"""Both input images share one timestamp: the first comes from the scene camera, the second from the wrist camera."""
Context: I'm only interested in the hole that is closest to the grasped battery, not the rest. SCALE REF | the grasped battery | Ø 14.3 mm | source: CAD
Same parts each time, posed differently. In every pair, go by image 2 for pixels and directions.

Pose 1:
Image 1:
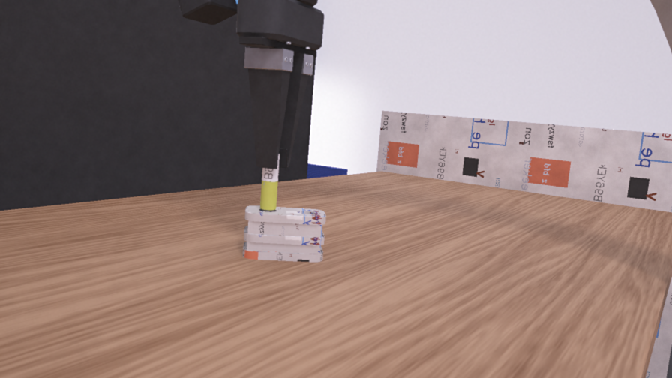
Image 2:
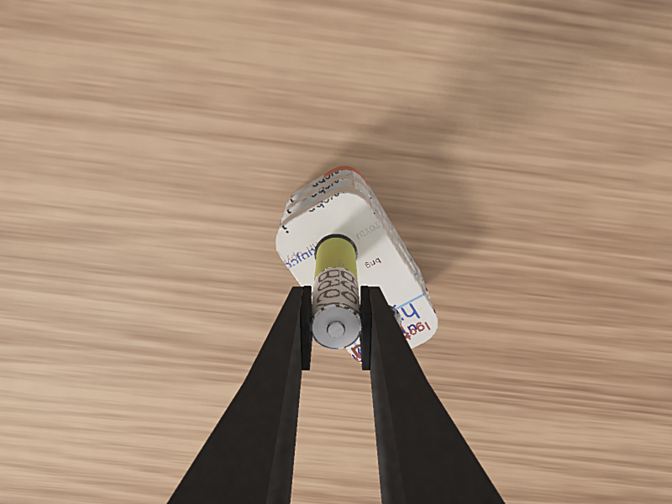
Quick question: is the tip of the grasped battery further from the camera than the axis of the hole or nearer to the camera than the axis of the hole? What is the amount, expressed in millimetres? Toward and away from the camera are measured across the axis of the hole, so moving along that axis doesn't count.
0 mm

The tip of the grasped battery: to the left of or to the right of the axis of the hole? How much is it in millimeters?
0 mm

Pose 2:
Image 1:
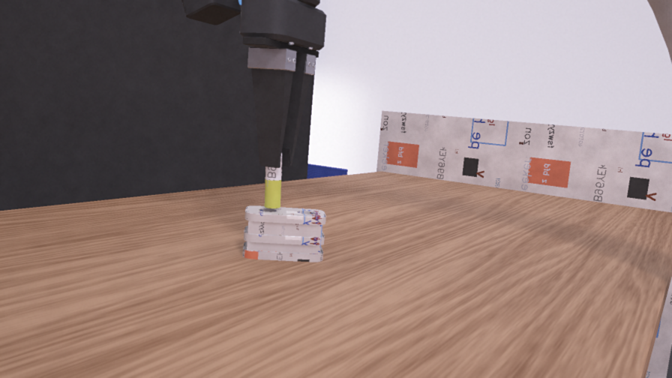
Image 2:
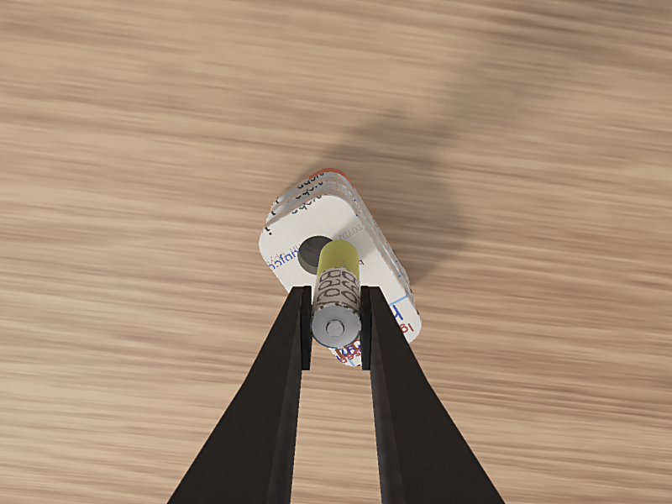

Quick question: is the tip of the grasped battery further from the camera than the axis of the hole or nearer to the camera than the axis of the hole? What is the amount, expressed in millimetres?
0 mm

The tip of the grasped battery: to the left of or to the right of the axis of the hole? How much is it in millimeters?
8 mm right

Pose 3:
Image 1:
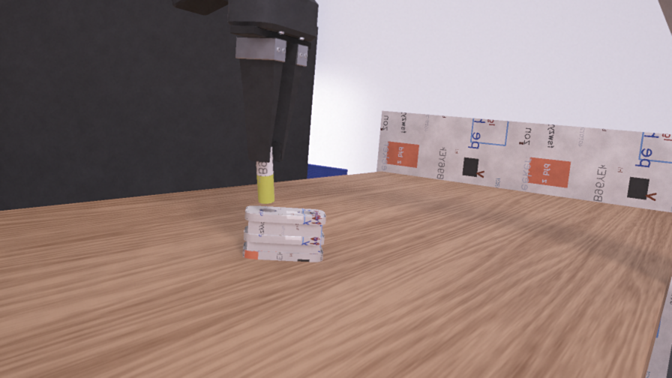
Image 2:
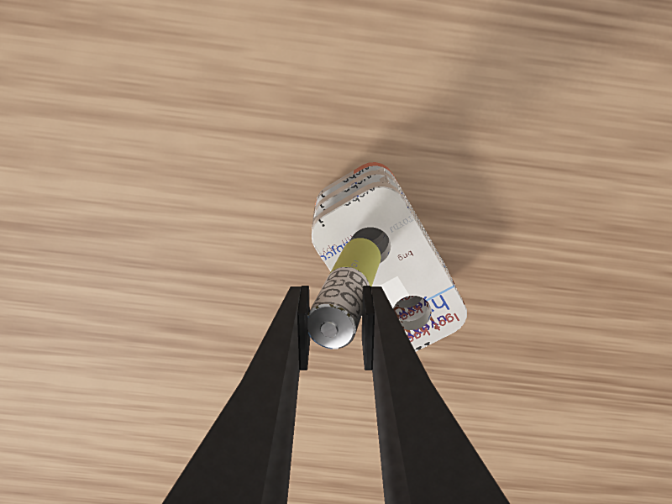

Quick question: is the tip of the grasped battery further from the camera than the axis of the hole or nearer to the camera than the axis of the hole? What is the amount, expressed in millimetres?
1 mm nearer

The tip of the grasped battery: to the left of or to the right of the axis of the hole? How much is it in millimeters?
4 mm left
